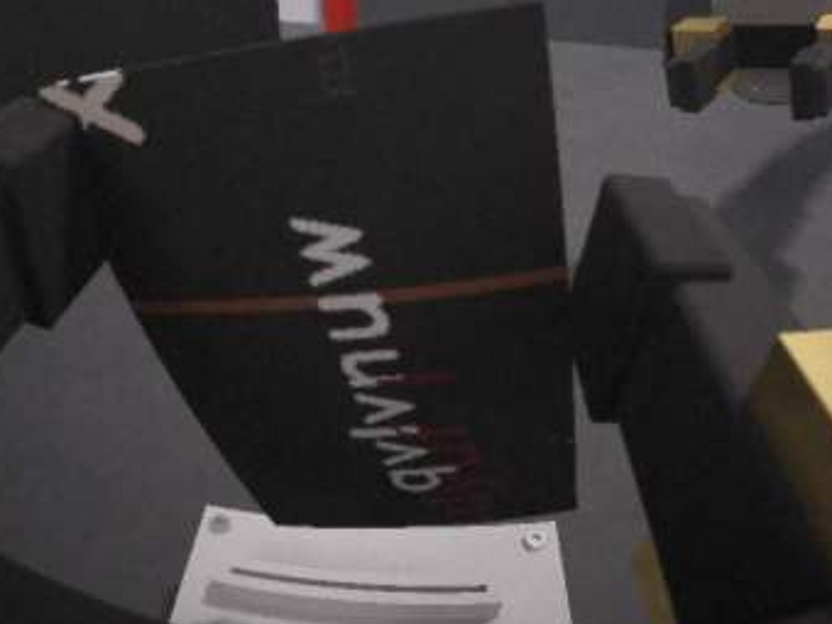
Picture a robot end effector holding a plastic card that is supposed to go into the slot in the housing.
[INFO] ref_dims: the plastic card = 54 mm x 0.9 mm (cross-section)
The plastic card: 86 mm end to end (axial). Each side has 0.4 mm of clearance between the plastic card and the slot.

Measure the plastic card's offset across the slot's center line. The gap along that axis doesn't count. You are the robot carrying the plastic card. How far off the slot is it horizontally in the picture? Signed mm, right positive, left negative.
+15 mm

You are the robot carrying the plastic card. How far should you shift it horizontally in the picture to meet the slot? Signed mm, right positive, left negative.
-15 mm

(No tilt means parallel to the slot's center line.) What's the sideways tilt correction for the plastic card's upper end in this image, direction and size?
Right, 9°

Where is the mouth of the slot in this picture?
(354, 586)

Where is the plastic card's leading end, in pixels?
(420, 525)

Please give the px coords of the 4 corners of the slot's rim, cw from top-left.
(233, 567), (484, 585), (484, 592), (232, 573)

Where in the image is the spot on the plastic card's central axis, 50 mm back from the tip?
(340, 337)

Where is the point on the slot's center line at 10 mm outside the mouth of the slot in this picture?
(348, 569)

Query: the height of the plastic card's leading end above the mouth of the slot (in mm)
29 mm

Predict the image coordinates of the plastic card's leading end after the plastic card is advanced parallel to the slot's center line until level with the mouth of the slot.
(426, 583)

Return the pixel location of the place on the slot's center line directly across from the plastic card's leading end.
(334, 528)

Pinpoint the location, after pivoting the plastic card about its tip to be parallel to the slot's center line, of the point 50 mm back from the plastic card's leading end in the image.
(403, 328)
